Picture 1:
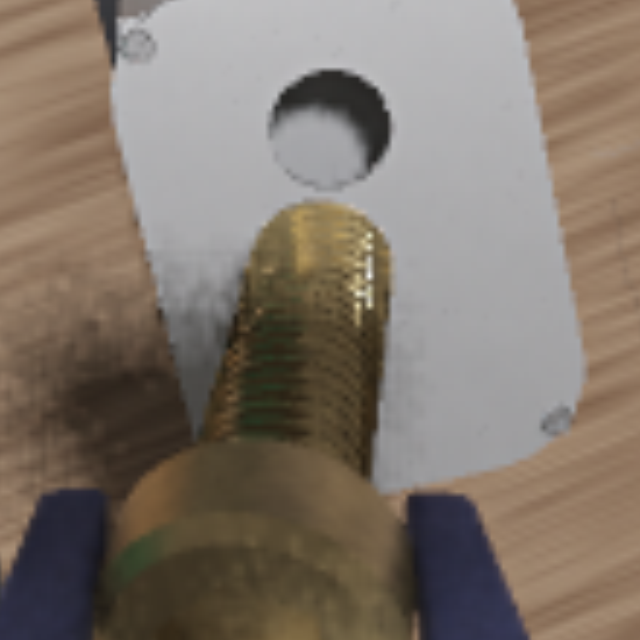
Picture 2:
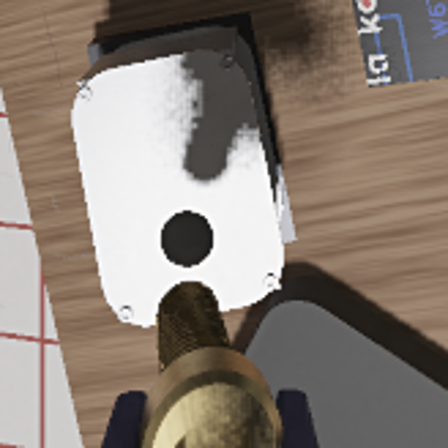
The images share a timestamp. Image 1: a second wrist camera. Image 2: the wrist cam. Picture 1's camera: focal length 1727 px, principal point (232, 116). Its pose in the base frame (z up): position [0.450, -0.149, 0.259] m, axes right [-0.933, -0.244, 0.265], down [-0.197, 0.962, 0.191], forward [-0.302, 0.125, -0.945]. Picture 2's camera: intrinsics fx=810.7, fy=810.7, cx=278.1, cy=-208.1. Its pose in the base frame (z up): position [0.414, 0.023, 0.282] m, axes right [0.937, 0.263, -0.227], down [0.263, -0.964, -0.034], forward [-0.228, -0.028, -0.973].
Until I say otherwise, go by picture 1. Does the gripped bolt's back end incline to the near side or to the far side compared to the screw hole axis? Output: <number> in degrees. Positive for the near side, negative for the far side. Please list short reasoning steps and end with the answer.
Tip at (322, 262)
50 mm back along its center line: (266, 549)
If it were straight, that would be at (376, 469)
The difference has a component of 53.3 px to the far side
At about 11.22 px/mm, that's 53.3 / 11.22 = 4.8 mm
Its back end leans asin(4.8 / 50) = 6° that way, so its tip points to the near side
Answer: -6

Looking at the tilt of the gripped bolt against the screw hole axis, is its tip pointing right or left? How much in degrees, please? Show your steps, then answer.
Tip at (322, 262)
50 mm back along its center line: (266, 549)
If it were straight, that would be at (376, 469)
The difference has a component of 130.4 px left
At about 12.31 px/mm, that's 130.4 / 12.31 = 10.6 mm
Its back end leans asin(10.6 / 50) = 12° that way, so its tip points right
Answer: 12° right

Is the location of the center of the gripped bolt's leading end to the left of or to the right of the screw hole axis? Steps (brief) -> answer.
Tip at (322, 262), screw hole at (330, 130)
Gap along the axis ≈ 45.6 mm
Pushed straight in, it lands at (292, 149)
Its miss has a component of 41.3 px left
Scale that way ≈ 7.48 px/mm
Offset = 41.3 / 7.48 = 5.5 mm
Answer: Left
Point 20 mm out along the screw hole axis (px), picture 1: (345, 172)
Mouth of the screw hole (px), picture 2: (187, 239)
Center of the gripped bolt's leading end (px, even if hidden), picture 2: (187, 314)
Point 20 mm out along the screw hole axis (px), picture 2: (179, 272)
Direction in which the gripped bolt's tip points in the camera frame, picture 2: [-0.18, 0.23, 0.96]
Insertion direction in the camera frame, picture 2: [0.00, 0.08, 1.00]
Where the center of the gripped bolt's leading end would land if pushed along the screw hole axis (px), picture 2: (203, 230)
